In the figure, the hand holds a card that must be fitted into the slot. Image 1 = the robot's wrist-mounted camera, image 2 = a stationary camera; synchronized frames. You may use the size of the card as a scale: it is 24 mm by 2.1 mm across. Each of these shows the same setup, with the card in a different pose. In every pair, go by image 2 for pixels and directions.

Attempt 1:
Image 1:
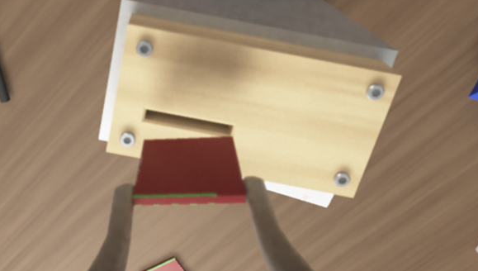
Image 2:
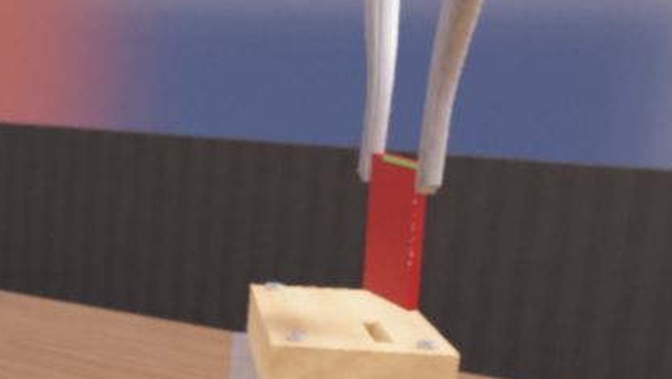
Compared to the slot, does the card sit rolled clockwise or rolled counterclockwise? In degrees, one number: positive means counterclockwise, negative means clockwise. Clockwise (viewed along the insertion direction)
14.5
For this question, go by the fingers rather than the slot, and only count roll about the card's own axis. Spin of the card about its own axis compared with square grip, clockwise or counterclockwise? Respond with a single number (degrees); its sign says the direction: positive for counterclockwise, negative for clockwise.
-1.3
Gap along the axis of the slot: 7 mm

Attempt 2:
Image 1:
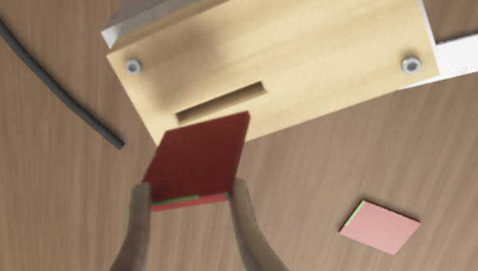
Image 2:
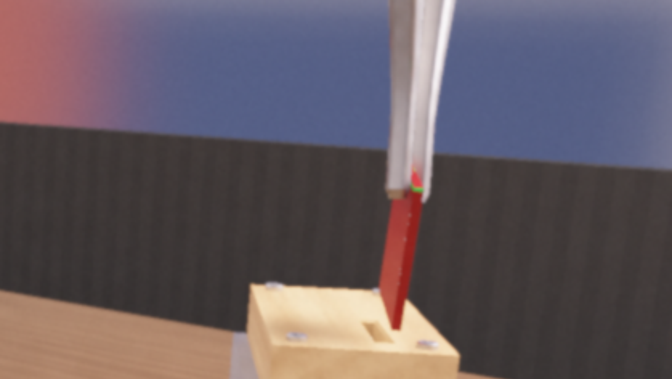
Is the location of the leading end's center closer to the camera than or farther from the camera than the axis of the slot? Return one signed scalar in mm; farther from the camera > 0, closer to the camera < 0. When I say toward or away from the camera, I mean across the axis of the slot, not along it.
-4
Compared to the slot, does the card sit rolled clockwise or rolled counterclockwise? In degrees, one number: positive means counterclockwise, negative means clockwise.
-1.4
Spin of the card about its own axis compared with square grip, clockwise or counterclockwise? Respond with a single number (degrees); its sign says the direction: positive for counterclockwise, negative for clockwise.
21.4
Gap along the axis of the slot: 5 mm

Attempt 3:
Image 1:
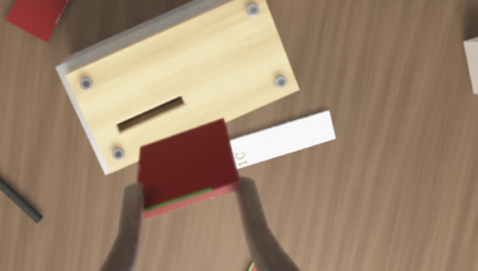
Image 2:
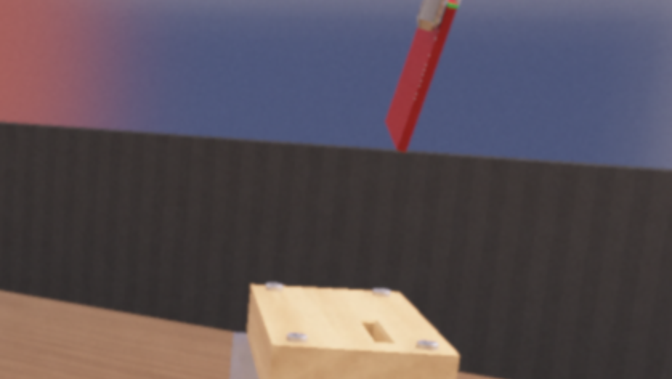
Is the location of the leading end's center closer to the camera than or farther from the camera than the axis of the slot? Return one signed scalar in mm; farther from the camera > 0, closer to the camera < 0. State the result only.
5
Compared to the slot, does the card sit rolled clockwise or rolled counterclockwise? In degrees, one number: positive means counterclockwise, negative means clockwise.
-0.7
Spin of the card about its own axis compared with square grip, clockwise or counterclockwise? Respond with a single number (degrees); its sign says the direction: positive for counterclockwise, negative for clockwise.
16.9
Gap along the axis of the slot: 43 mm

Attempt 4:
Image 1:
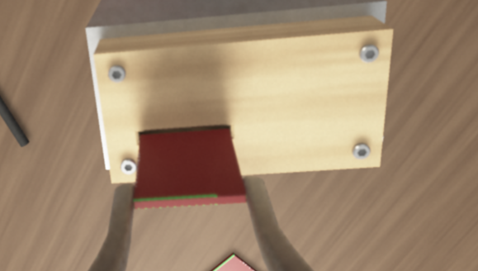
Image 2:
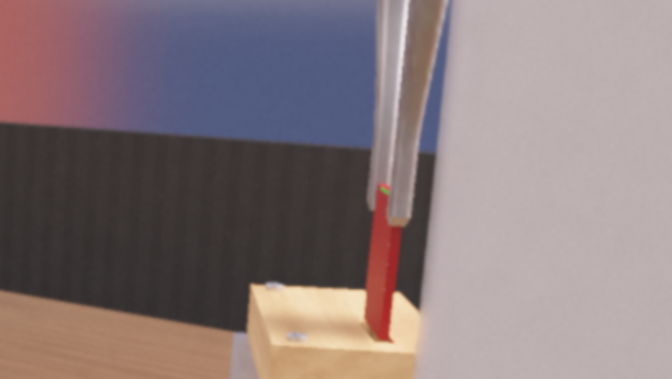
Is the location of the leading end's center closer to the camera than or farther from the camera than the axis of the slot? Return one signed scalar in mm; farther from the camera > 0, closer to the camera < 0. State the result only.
0
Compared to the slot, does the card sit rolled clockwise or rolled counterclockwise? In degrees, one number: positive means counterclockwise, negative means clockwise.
0.0
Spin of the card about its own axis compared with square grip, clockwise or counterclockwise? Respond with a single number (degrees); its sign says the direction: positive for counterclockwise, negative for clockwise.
0.0
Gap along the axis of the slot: 0 mm

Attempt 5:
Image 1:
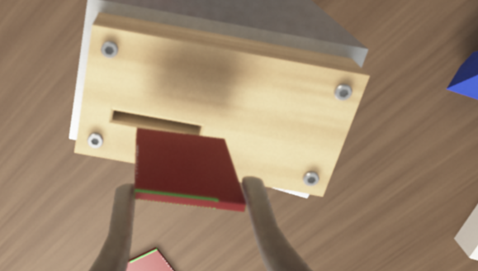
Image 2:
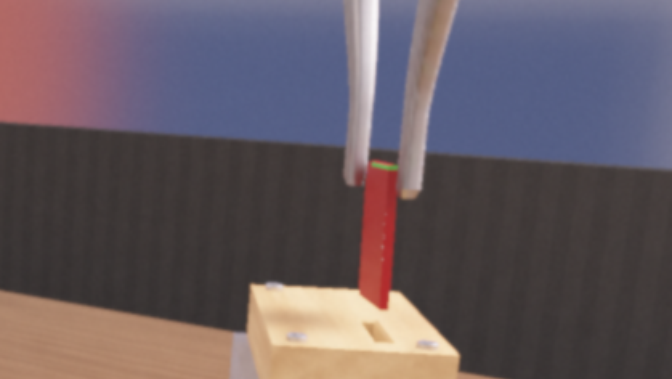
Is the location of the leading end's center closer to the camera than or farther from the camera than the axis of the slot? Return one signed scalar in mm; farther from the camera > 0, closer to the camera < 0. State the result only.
6
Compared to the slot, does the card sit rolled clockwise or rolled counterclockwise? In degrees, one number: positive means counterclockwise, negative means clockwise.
2.4
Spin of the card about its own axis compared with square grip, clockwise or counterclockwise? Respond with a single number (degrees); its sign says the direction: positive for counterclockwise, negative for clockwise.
-13.3
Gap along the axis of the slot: 5 mm

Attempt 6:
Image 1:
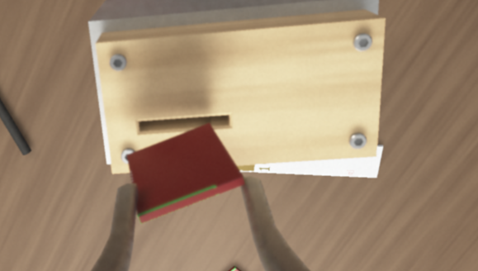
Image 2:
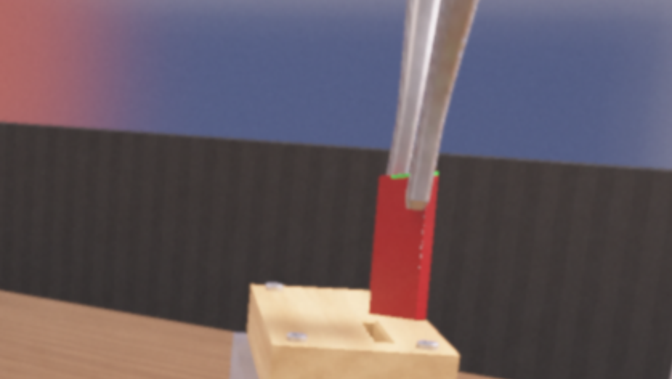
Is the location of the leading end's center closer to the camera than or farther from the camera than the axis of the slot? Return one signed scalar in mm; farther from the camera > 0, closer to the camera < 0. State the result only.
-4
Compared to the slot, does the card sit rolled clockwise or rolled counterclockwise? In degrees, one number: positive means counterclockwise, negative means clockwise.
15.0
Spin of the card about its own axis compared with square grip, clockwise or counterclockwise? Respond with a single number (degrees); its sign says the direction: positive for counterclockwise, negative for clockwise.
15.0
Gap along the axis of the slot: 4 mm
